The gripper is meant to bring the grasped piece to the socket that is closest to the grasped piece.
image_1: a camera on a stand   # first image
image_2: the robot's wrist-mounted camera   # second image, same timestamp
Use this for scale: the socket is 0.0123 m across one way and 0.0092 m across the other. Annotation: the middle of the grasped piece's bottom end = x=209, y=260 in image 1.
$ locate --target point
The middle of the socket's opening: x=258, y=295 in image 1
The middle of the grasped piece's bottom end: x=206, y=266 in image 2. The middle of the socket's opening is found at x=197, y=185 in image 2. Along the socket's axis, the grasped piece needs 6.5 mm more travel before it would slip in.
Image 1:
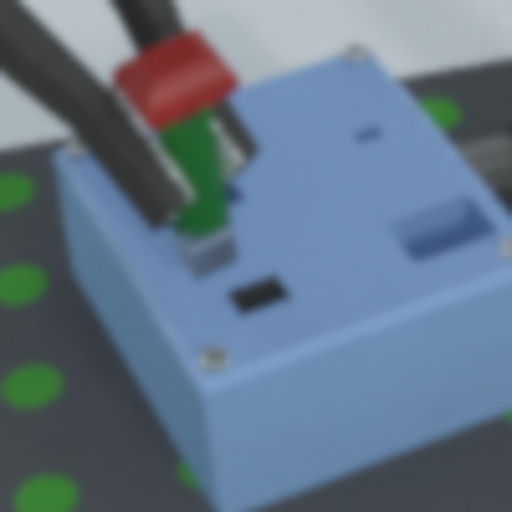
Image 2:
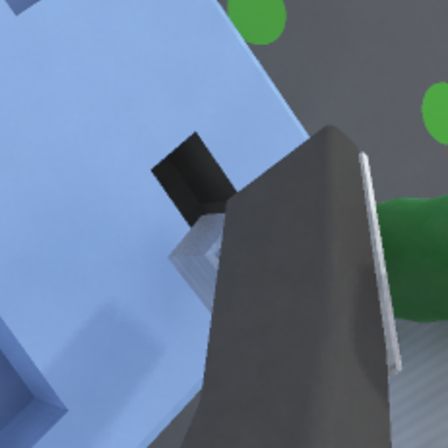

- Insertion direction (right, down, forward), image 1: [0.11, 0.88, 0.46]

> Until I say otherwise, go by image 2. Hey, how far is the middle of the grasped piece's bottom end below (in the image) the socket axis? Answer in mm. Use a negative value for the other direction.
+10.9

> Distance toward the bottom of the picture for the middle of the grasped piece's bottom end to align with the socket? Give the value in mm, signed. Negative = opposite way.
-10.9
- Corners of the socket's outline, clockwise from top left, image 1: x=224, y=292, x=275, y=273, x=292, y=297, x=240, y=316
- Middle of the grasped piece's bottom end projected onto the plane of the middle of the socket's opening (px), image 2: x=184, y=266
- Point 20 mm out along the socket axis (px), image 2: x=269, y=174

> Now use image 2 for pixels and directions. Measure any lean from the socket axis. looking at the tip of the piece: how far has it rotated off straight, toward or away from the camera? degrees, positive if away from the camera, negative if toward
-8°
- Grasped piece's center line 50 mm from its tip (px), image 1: x=178, y=98
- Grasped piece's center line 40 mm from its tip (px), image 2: x=435, y=258

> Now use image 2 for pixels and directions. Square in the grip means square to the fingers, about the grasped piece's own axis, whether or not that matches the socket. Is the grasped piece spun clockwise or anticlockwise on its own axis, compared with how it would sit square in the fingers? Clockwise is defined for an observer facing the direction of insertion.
Clockwise
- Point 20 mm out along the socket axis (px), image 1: x=248, y=223
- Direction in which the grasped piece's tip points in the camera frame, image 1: [0.13, 0.80, 0.58]
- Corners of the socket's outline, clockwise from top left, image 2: x=150, y=169, x=195, y=130, x=242, y=199, x=199, y=240

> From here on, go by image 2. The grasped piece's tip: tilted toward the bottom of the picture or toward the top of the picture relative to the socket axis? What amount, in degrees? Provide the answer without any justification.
Down, 1°

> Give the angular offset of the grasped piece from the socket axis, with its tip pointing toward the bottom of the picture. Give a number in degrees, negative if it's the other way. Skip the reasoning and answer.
+1
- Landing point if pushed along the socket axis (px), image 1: x=212, y=283

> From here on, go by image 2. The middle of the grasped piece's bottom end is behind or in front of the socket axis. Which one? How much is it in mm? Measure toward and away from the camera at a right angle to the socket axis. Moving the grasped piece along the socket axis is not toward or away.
In front, 2.6 mm

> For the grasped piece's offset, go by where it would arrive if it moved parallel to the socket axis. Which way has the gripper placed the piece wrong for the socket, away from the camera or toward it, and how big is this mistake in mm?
Toward the camera, 2.6 mm.

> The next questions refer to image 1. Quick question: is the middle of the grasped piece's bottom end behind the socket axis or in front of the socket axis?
Behind
